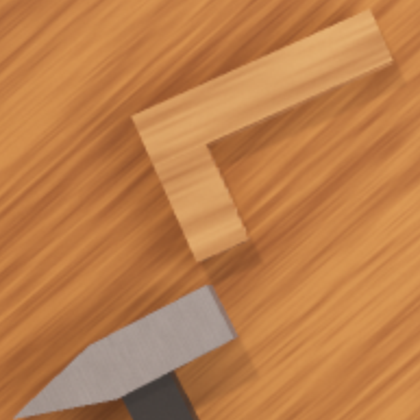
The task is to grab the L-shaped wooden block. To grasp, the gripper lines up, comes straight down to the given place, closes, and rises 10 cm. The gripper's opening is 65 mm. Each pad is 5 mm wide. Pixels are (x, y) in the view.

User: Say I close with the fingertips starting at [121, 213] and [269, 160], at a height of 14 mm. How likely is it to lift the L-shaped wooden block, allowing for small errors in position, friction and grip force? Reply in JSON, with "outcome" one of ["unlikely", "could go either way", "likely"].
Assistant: {"outcome": "could go either way"}
